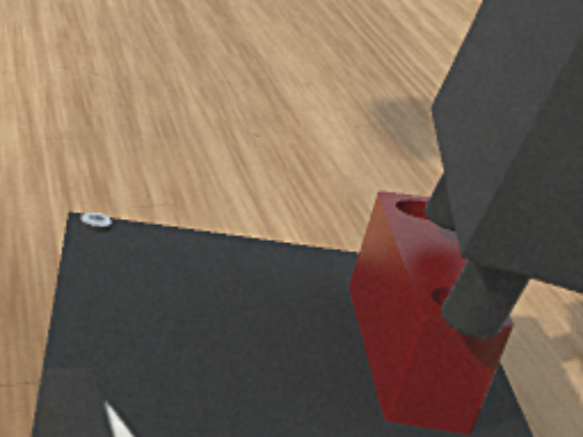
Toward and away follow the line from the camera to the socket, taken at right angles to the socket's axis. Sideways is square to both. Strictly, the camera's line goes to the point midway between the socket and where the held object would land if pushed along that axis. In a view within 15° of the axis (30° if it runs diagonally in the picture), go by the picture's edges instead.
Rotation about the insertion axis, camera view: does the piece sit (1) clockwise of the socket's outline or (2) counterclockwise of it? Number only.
1

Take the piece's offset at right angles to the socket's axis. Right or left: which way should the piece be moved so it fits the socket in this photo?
left

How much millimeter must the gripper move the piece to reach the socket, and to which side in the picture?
3.2 mm to the left

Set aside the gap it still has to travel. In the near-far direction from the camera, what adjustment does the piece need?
Move it farther from the camera.

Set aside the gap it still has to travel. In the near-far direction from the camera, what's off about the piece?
It's too near the camera.

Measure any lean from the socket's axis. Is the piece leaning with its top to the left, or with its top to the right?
Top to the right

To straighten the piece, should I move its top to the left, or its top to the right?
Top to the left

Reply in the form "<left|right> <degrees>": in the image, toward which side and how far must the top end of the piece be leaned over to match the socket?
left 8
